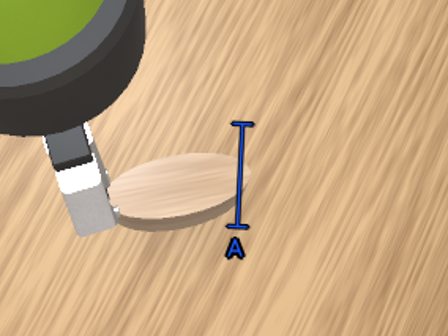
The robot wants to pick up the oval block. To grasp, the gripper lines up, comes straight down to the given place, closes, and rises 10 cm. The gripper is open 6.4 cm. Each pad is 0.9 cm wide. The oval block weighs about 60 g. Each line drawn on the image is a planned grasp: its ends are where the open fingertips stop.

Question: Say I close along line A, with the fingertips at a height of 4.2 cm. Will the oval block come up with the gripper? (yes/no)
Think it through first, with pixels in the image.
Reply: Open fingertips: (237, 226) and (242, 123)
Way in: clear.
Between the pads: nothing. They close 0.5 cm short of it.
Answer: no
